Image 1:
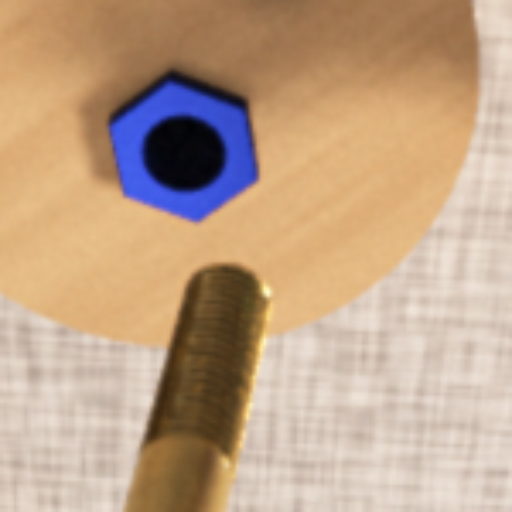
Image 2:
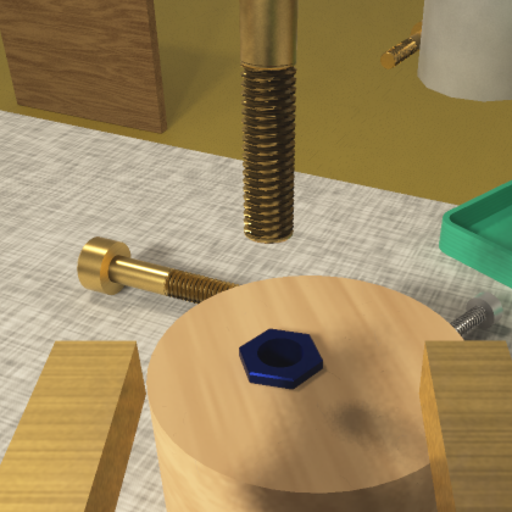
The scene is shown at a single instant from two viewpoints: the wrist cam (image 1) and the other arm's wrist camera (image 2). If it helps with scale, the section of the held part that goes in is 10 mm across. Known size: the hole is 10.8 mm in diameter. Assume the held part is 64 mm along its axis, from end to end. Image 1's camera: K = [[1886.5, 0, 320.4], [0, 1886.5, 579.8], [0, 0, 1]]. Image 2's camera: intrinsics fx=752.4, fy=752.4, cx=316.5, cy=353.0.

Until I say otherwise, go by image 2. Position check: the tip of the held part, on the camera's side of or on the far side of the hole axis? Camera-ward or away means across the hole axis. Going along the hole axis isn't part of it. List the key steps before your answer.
Image 2: tip at [268, 233], hole at [280, 352]
Image 1: tip at [228, 298], hole at [183, 154]
Let g be the gap along the axis, d the offset away from image 2's camera, and s the offset to the right in image 2
s ≈ -2.1 mm
In image 2 it looks 23.2 mm out along the axis: 0.78 g + 0.63 d = 23.2
In image 1 it looks 6.7 mm across the axis (right is positive): -0.86 d - 0.52 s = 6.7
Solving: g = 35.0 mm, d = -6.5 mm
=> Camera's side

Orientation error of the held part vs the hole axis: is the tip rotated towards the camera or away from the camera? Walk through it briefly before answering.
Tip at [268, 233]
30 mm back along its center line: [268, 74]
If it were straight, that would be at [265, 79]
The difference has a component of 5.9 px away from the camera
At about 2.01 px/mm, that's 5.9 / 2.01 = 2.9 mm
Its rear end leans asin(2.9 / 30) = 6° that way, so its tip points towards the camera
=> Towards

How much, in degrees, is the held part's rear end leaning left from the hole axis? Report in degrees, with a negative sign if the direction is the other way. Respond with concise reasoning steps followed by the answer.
Tip at [268, 233]
30 mm back along its center line: [268, 74]
If it were straight, that would be at [265, 79]
The difference has a component of 3.5 px right
At about 5.83 px/mm, that's 3.5 / 5.83 = 0.6 mm
Its rear end leans asin(0.6 / 30) = 1° that way, so its tip points left
=> -1

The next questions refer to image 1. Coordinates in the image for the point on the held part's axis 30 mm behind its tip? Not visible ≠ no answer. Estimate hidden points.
[187, 462]

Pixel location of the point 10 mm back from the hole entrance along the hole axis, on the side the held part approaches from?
[179, 192]

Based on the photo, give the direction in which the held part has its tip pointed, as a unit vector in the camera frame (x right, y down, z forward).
[0.10, -0.65, 0.75]

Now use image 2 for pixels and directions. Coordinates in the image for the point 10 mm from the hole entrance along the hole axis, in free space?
[280, 317]

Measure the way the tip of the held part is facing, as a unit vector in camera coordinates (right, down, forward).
[-0.04, 0.83, 0.55]

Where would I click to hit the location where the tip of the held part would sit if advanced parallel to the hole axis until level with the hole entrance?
[271, 371]

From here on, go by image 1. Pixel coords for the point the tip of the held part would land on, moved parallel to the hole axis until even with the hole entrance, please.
[239, 149]

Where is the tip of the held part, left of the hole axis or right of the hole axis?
Right

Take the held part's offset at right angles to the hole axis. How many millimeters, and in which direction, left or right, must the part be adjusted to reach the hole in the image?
6.8 mm, left
